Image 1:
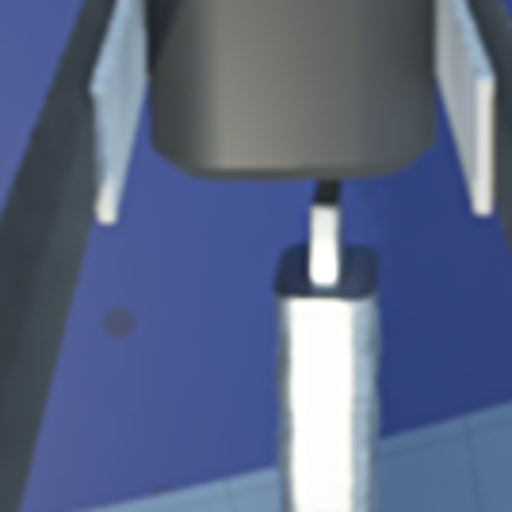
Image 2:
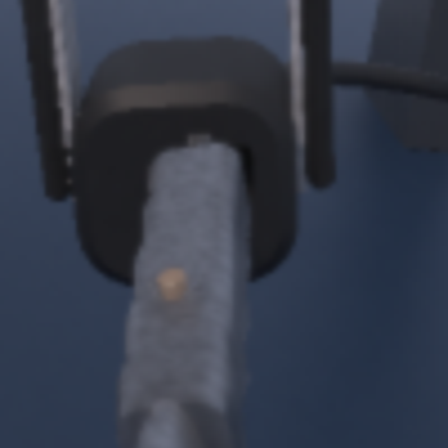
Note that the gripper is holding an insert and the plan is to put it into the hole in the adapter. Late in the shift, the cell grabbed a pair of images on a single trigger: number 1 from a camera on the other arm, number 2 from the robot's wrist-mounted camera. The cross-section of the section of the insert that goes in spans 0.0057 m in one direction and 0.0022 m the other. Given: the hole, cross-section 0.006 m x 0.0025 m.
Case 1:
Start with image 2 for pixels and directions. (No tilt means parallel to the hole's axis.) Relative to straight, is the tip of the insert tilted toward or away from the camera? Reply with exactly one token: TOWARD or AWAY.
TOWARD

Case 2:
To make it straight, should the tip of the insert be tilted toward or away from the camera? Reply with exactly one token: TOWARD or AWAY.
AWAY

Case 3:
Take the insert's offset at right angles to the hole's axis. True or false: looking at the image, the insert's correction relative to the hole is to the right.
True

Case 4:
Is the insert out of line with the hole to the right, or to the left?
left

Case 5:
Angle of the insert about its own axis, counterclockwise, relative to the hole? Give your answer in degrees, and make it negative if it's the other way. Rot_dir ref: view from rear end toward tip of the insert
7

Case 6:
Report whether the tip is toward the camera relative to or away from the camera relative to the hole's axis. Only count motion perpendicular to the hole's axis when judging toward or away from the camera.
toward

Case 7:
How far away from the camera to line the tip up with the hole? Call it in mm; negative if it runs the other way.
2

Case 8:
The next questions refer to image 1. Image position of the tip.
[326, 192]

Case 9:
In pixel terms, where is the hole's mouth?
[366, 146]

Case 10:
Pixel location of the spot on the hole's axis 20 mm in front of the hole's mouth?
[368, 359]

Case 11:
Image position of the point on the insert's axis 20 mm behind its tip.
[328, 392]

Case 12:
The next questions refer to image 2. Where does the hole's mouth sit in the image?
[240, 173]

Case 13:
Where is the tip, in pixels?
[204, 158]

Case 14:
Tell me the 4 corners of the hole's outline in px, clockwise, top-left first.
[226, 146], [251, 145], [254, 200], [229, 201]

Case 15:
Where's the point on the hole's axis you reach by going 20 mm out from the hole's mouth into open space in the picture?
[237, 254]

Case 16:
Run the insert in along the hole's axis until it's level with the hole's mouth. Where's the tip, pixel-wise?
[205, 148]

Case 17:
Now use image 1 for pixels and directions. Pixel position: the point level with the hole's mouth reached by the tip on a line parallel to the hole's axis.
[326, 159]
